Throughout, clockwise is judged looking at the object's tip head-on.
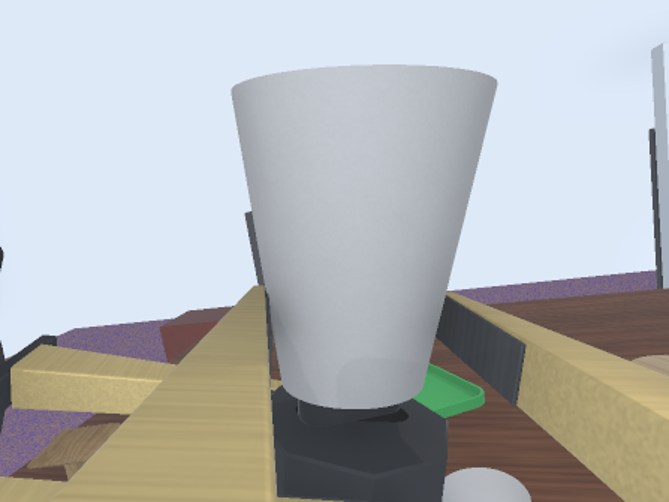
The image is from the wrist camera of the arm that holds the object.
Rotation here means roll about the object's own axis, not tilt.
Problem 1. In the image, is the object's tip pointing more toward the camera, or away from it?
Away

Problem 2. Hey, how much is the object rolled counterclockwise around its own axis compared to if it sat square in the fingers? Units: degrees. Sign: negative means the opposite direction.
-20

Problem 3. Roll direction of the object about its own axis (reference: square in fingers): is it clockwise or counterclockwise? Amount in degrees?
Clockwise, 20 degrees
